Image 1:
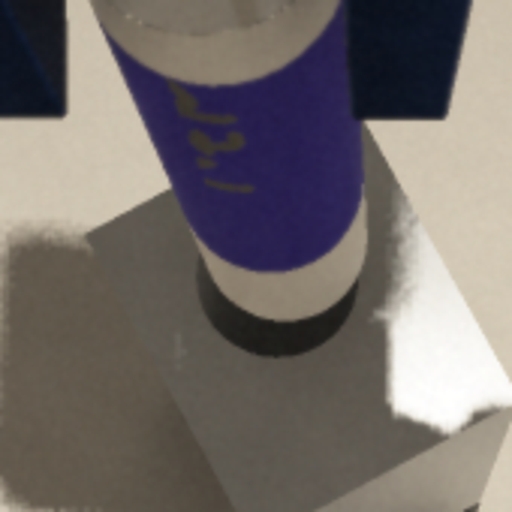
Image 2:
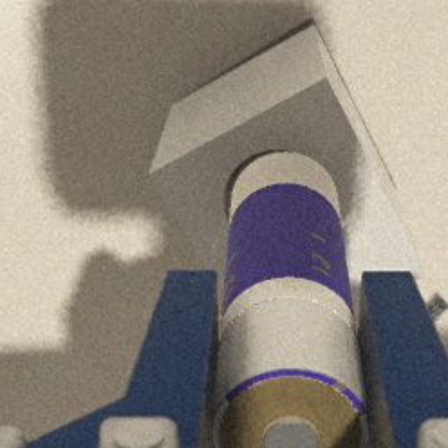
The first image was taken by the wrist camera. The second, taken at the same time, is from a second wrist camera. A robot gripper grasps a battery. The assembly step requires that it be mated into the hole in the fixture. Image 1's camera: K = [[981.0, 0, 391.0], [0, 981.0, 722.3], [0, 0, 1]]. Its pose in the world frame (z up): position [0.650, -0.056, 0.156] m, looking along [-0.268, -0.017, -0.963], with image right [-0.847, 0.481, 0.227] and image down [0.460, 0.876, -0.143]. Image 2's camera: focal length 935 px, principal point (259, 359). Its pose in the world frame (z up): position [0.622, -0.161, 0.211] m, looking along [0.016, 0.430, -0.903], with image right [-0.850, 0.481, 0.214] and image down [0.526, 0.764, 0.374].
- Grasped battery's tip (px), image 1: (284, 238)
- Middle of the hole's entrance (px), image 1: (277, 277)
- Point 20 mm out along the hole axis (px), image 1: (254, 177)
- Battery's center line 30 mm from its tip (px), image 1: (244, 71)
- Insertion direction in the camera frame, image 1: [-0.01, 0.02, 1.00]
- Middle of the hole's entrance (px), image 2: (276, 201)
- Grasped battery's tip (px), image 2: (284, 201)
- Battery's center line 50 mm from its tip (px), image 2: (288, 363)
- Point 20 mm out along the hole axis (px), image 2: (277, 244)
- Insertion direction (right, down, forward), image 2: [0.01, -0.49, 0.87]
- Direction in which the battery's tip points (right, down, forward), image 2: [0.01, -0.55, 0.83]
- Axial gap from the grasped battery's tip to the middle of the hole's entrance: 5 mm
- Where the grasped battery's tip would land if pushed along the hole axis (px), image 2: (283, 191)
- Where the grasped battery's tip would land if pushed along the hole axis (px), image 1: (289, 261)
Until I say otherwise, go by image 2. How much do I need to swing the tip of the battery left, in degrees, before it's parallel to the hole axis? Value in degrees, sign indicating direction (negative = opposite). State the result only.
0
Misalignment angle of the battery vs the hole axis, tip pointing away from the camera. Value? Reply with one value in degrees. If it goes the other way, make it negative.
-4
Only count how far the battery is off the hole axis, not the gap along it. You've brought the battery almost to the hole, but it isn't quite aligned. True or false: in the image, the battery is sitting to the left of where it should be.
False
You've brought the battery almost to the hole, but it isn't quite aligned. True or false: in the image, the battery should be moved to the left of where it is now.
True
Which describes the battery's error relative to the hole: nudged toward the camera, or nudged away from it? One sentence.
It's nudged toward the camera.
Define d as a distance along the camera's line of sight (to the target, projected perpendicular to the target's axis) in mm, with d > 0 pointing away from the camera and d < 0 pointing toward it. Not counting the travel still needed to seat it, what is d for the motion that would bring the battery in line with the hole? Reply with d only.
2
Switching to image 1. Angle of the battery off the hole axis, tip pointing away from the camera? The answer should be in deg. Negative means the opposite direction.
4
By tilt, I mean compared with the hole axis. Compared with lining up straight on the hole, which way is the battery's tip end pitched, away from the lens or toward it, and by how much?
Away from the lens, 4°
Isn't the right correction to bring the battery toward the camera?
Yes
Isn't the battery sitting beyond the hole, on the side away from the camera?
Yes
